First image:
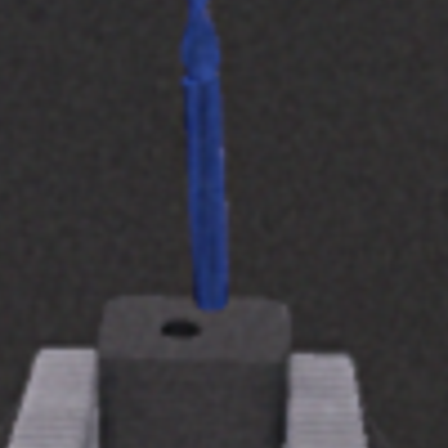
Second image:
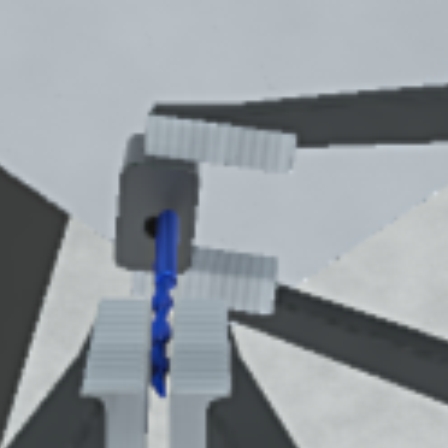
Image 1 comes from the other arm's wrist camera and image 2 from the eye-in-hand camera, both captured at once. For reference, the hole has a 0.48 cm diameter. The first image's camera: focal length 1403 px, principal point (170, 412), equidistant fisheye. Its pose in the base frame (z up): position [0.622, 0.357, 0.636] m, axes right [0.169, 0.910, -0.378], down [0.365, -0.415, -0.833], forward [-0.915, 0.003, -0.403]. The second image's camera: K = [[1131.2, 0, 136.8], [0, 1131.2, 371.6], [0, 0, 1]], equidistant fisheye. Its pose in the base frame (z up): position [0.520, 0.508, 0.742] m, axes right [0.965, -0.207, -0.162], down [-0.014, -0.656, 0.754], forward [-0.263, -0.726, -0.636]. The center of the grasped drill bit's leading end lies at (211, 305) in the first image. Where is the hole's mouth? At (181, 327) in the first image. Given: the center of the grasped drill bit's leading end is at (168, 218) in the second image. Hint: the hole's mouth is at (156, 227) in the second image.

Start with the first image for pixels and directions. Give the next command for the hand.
Swing the grasped drill bit's rear end 3° right, pivoting on its leading end. Shift the grasped drill bit 3.6 mm left and 2.2 mm farther from the camera. Then push it straight in.
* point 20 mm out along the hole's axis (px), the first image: (181, 173)
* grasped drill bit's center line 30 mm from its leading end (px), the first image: (200, 61)
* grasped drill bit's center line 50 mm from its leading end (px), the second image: (161, 343)
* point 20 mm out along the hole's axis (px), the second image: (152, 265)
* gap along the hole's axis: 4.2 mm
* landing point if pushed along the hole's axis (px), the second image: (168, 211)
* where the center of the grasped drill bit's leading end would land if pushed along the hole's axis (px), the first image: (211, 336)
